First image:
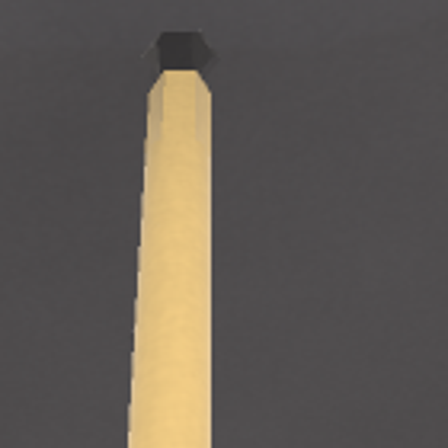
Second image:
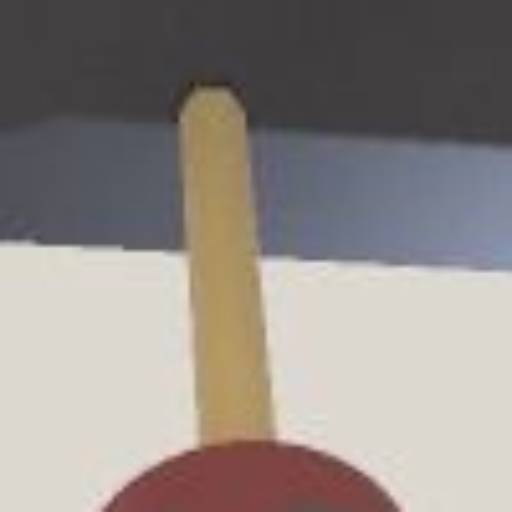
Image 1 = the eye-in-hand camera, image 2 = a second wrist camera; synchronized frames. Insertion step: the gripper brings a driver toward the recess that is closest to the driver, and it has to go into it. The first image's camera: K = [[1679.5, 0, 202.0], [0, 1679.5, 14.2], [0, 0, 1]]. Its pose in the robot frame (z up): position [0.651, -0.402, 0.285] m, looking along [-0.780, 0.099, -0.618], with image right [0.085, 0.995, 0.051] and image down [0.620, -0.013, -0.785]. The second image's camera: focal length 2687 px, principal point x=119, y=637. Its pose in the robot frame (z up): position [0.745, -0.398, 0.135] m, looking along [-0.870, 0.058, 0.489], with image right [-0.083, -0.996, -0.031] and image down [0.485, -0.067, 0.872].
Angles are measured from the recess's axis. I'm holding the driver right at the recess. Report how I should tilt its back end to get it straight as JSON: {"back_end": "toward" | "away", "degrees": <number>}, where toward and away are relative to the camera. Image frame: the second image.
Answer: {"back_end": "toward", "degrees": 9}

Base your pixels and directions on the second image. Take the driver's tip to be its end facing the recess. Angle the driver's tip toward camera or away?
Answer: away

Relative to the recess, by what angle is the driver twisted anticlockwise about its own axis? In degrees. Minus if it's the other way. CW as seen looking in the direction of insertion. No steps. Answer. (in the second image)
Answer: 2

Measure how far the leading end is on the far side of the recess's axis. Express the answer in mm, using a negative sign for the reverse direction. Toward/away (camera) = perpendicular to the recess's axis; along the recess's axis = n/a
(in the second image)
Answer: -0.9

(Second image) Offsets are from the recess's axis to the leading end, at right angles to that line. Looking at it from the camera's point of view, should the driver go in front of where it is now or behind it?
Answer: behind

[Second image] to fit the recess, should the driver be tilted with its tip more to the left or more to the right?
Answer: right

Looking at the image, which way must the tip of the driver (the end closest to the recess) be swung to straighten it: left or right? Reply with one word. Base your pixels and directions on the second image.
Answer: right

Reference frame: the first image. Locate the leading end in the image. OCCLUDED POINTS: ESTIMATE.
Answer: x=180, y=91

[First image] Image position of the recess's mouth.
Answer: x=179, y=59

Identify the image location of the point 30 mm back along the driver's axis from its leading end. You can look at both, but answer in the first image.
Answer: x=172, y=339

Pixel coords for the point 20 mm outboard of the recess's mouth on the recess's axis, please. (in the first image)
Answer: x=200, y=241

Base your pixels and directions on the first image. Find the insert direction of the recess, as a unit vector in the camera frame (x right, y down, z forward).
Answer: [-0.09, -0.62, 0.78]

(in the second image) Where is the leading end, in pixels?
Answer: x=211, y=112

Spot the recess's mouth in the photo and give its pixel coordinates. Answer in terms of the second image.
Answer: x=211, y=112

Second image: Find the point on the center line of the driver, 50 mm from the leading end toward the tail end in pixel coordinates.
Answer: x=242, y=509

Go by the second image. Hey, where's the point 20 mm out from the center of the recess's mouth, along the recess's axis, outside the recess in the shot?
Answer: x=196, y=203

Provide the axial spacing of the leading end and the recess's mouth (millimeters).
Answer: 2.8 mm

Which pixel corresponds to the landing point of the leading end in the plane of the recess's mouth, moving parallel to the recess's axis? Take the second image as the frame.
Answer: x=213, y=100

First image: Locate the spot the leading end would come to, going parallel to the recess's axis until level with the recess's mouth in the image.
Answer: x=177, y=68

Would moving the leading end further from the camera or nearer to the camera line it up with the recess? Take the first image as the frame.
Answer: nearer

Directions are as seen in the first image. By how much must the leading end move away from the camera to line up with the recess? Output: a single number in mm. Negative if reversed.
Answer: -0.9
